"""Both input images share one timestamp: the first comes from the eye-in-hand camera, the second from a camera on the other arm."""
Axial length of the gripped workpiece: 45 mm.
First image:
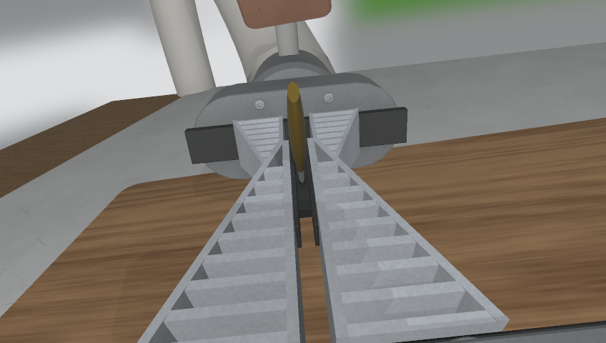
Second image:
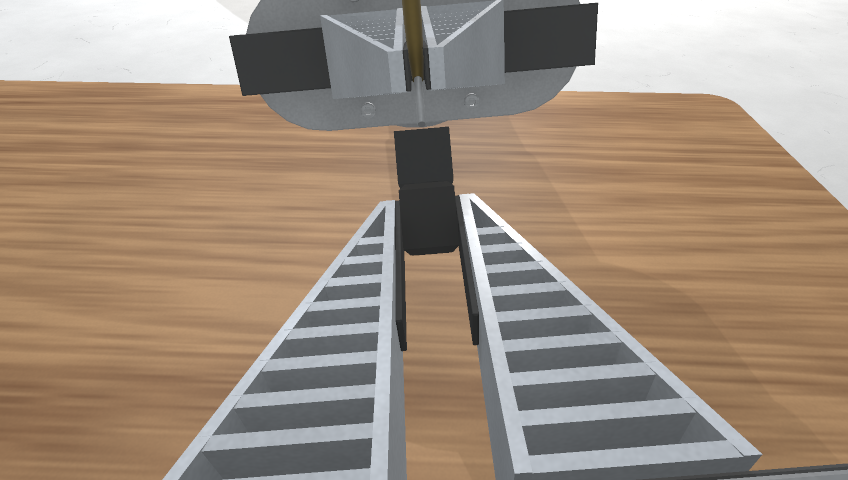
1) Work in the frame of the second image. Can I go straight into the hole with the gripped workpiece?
Yes. It's lined up and straight, so push it straight in.
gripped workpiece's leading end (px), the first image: [301, 176]
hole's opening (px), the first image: [302, 179]
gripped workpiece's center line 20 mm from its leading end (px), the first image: [298, 148]
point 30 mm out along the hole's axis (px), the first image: [298, 135]
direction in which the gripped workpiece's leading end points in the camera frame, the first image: [0.03, 0.36, 0.93]
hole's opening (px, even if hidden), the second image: [422, 137]
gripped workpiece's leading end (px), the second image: [421, 124]
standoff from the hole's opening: 3 mm
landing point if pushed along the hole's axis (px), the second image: [422, 137]
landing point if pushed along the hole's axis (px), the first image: [301, 179]
